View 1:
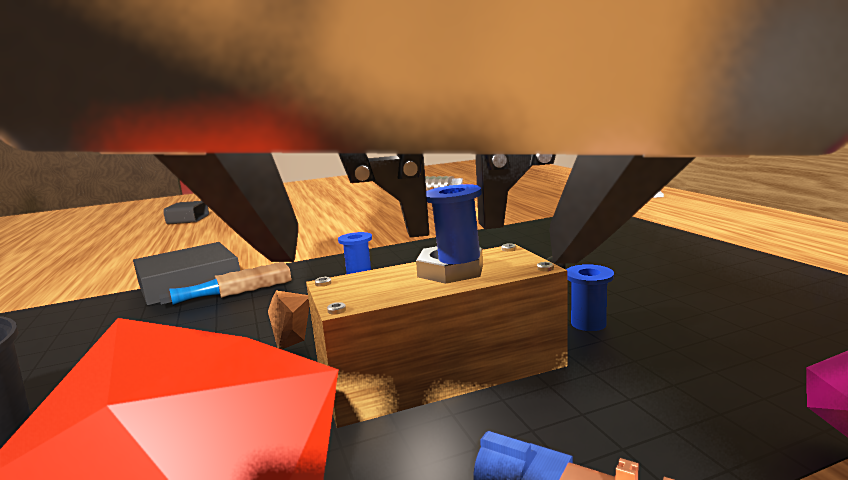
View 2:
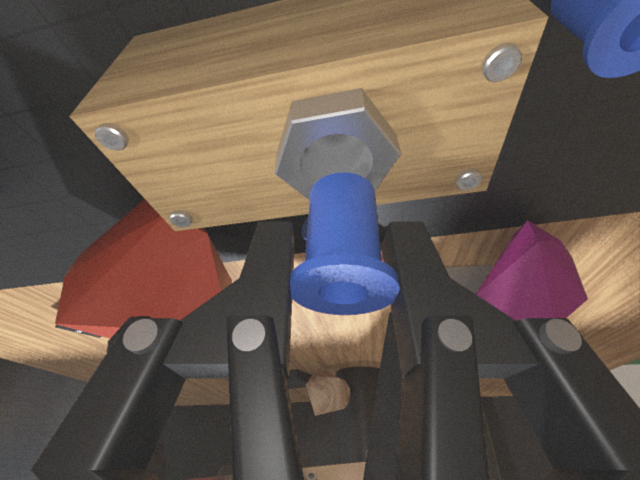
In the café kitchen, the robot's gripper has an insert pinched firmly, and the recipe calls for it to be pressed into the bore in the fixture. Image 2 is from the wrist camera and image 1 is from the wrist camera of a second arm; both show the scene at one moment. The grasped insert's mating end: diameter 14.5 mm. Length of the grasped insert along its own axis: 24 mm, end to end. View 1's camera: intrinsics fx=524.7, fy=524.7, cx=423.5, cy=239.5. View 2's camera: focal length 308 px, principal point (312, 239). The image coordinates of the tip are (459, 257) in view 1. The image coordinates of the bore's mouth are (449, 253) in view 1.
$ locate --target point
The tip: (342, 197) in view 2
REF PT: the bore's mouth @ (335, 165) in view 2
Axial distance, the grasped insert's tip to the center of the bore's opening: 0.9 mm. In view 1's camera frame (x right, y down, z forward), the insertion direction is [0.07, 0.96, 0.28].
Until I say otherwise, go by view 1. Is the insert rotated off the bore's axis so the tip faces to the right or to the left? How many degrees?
right, 3°
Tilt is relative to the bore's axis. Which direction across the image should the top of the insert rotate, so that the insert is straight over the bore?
Right
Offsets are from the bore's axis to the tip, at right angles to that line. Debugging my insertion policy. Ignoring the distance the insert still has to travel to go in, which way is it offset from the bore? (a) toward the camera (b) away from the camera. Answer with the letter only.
a
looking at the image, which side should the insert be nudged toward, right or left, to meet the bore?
left
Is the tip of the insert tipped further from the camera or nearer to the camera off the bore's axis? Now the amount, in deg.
0°
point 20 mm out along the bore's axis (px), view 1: (446, 199)
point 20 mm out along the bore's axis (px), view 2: (341, 246)
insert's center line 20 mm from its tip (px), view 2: (342, 275)
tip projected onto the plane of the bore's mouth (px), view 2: (342, 194)
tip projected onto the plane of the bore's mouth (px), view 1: (459, 259)
